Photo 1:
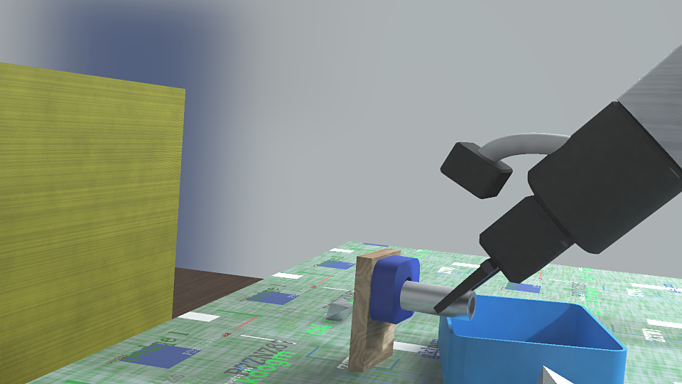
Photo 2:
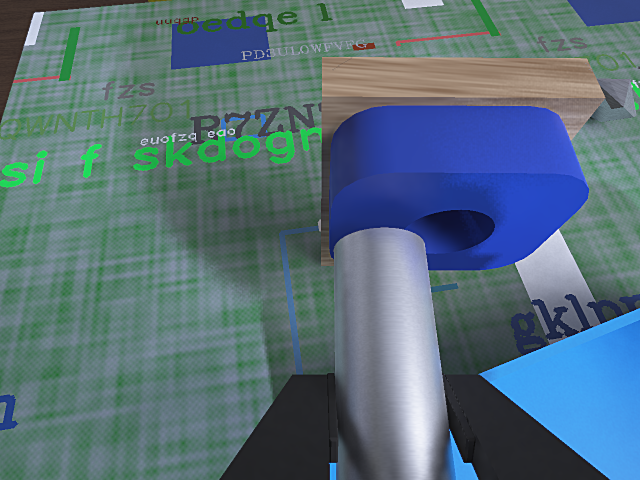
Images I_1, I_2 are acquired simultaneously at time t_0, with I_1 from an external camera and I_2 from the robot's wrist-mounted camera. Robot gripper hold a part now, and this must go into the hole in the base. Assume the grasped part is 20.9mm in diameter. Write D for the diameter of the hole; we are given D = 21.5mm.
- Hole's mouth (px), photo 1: (407, 291)
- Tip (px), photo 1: (405, 295)
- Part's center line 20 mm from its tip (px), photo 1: (431, 299)
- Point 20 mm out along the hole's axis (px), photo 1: (432, 295)
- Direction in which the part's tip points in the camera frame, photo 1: [-0.90, -0.10, 0.42]
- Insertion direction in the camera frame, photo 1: [-0.90, -0.10, 0.42]
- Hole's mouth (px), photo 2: (446, 233)
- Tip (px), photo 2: (378, 250)
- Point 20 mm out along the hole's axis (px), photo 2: (460, 315)
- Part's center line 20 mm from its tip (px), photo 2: (384, 335)
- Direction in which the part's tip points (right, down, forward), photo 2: [0.01, -0.88, 0.47]
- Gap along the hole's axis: 4.8 mm
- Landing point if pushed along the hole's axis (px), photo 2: (377, 232)
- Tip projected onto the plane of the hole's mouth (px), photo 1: (399, 294)

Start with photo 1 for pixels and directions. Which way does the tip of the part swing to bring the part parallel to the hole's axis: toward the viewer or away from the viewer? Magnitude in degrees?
0°

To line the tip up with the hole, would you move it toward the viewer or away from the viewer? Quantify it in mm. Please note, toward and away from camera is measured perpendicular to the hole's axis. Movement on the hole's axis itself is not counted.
16.5 mm away

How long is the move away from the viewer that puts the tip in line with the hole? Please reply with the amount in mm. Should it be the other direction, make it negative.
16.5

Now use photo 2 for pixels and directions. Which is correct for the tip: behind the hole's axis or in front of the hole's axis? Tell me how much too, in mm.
4.8 mm in front
